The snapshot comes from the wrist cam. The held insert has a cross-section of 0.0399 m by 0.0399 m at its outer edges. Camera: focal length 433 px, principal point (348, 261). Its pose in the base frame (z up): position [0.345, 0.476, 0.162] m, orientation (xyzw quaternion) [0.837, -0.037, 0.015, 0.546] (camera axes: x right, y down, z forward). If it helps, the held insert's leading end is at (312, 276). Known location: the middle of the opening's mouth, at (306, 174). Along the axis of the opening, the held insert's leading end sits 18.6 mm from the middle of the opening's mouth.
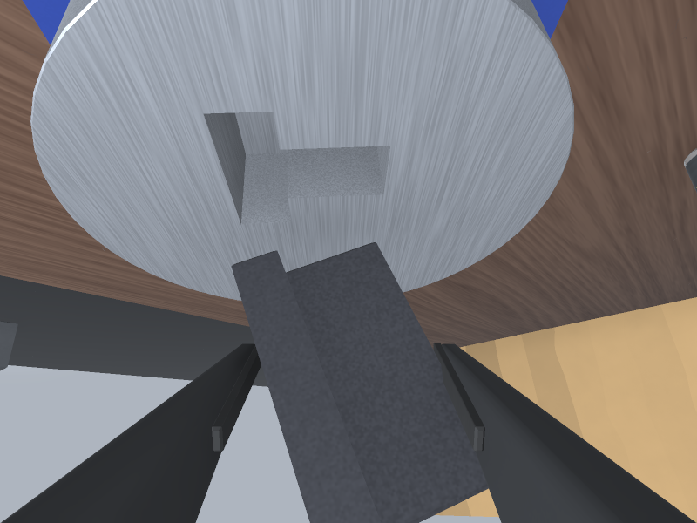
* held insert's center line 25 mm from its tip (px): (343, 351)
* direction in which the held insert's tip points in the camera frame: [-0.38, -0.79, 0.49]
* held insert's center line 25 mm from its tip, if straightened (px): (314, 358)
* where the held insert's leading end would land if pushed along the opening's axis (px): (310, 224)
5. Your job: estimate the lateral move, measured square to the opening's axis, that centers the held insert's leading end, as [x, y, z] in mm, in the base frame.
[2.0, 23.4, -2.3]
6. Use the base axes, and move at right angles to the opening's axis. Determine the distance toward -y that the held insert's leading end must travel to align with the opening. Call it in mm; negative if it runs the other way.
-23.4
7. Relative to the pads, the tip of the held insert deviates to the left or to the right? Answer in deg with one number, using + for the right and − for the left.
-22
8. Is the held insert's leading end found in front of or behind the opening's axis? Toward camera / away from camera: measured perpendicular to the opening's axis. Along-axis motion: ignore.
behind
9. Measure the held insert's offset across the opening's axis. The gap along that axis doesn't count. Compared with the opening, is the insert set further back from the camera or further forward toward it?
Further back
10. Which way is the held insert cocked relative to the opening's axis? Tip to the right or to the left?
left
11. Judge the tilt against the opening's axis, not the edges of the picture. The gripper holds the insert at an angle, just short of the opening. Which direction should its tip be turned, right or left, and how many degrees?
Right, 18 degrees
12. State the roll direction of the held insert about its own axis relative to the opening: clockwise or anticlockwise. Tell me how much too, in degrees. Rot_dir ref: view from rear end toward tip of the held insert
1 deg anticlockwise
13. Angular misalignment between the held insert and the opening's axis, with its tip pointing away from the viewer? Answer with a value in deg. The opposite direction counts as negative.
+3
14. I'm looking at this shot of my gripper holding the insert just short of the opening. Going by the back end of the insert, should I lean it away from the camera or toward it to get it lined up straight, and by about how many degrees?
Away from the camera, 3°
